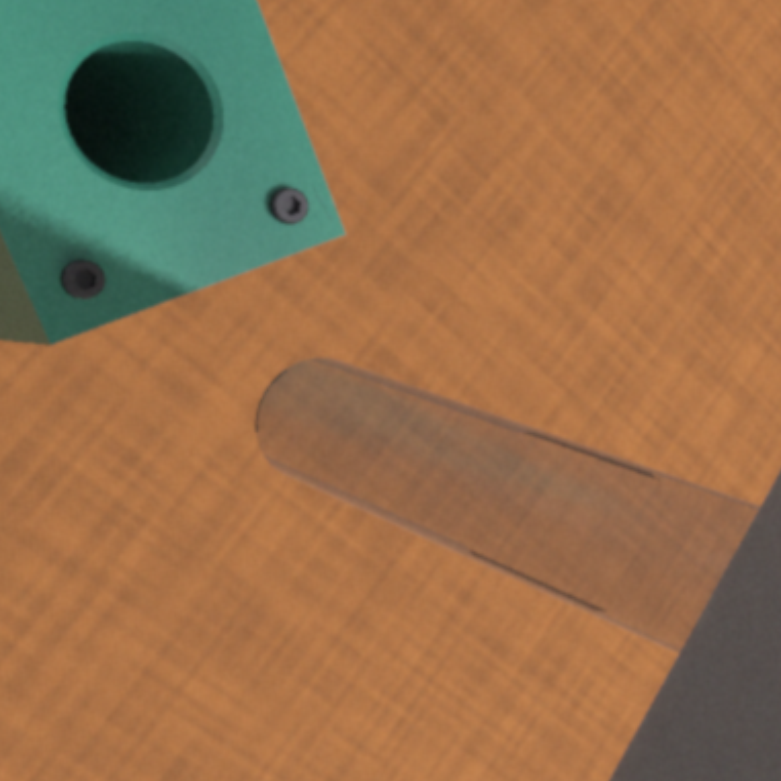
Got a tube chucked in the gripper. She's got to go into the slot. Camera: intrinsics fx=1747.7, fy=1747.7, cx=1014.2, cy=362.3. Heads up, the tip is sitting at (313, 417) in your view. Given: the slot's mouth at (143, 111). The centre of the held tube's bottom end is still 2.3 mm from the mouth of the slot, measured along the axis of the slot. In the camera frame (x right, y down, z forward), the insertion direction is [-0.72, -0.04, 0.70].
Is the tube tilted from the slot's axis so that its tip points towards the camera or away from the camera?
Towards
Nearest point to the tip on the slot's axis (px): (151, 110)
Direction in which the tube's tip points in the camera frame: [-0.73, -0.17, 0.66]
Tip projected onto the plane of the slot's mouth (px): (304, 416)
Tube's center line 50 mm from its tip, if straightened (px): (537, 449)
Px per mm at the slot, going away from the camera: 9.5
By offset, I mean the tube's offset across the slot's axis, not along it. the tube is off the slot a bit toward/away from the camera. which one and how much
away, 17.6 mm
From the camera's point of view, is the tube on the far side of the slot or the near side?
The far side
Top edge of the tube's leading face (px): (316, 362)
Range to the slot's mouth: 21.8 cm
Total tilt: 7°
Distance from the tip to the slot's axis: 38.9 mm
